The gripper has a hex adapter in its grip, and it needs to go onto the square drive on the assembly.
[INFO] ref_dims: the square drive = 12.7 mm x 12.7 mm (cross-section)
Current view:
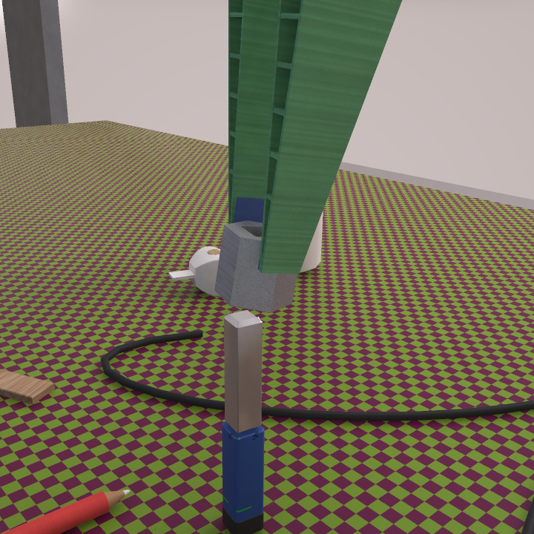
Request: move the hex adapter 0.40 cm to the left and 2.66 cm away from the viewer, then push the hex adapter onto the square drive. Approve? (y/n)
No. Tilt the hex adapter's top 9° to the left, pivoting on its leading end. Turn it 4° anticlockwise, as seen from its top. Then make that move, and slide it straight on.

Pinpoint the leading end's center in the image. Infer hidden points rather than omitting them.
(253, 297)

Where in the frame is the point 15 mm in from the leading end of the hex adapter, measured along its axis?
(259, 260)

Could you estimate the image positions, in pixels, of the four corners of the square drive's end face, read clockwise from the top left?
(226, 313), (247, 308), (259, 317), (238, 322)

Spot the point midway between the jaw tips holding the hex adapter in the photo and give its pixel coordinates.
(261, 256)

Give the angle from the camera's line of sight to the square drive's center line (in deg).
66°

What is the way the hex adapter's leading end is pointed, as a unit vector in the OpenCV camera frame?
[-0.16, 0.94, 0.30]

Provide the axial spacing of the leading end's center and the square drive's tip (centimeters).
1.91 cm

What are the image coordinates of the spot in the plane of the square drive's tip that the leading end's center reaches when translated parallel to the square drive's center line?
(252, 343)
